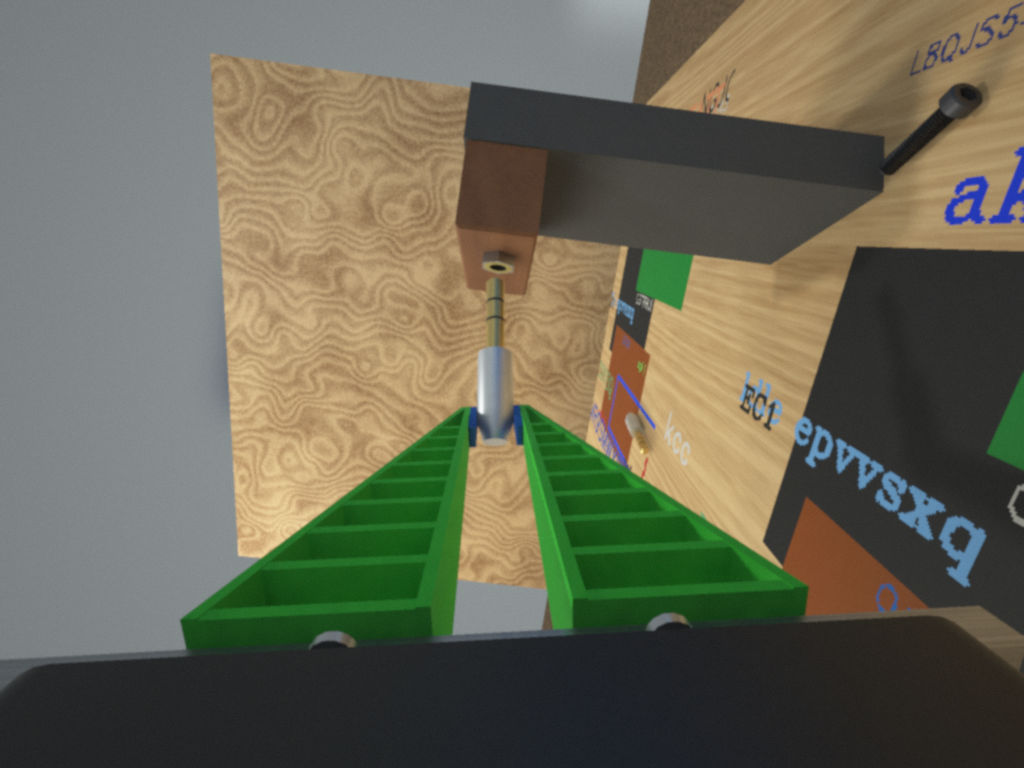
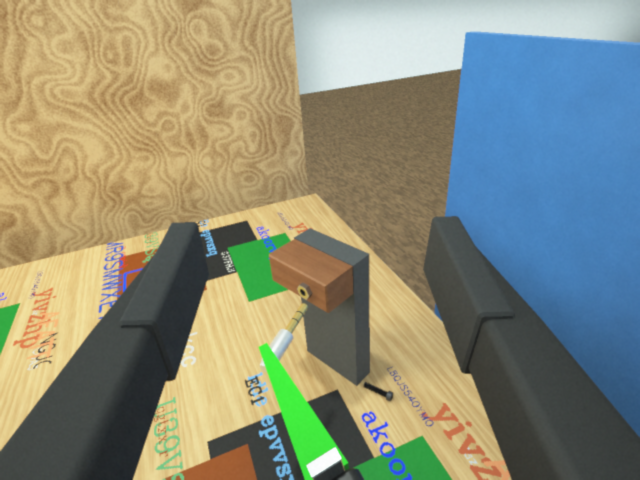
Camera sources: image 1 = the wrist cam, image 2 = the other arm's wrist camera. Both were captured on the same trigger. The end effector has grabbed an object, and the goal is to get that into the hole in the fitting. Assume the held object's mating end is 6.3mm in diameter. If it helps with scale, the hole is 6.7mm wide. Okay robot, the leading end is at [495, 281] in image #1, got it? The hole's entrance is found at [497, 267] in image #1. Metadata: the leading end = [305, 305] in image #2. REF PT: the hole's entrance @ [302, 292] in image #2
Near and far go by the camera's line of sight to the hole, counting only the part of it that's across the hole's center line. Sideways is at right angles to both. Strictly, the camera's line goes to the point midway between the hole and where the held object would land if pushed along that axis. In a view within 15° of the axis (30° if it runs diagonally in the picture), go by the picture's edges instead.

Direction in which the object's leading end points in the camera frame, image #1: [-0.01, -0.91, 0.41]
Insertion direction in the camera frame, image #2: [0.69, -0.42, 0.59]
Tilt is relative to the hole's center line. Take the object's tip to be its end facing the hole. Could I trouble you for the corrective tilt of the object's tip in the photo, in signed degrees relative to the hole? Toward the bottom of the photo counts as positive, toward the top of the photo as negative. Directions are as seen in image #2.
+17°
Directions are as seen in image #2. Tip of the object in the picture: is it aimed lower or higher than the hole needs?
higher
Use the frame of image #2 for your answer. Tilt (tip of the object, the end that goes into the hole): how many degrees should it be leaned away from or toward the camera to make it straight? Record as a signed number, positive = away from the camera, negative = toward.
-7°
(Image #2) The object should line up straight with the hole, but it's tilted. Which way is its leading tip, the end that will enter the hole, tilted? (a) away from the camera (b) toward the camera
a
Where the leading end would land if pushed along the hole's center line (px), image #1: [498, 255]
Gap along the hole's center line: 9.7 mm
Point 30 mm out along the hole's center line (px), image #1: [488, 342]
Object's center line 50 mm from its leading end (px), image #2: [272, 356]
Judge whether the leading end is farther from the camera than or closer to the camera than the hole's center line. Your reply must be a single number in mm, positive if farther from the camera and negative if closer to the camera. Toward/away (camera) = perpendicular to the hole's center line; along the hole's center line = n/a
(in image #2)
-8.0
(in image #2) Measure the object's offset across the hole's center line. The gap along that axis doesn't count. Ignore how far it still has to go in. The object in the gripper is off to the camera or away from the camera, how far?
To the camera, 8.0 mm.
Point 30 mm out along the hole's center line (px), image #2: [275, 312]
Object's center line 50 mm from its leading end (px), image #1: [495, 410]
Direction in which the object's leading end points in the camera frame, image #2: [0.43, -0.58, 0.69]
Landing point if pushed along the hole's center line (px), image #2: [313, 299]
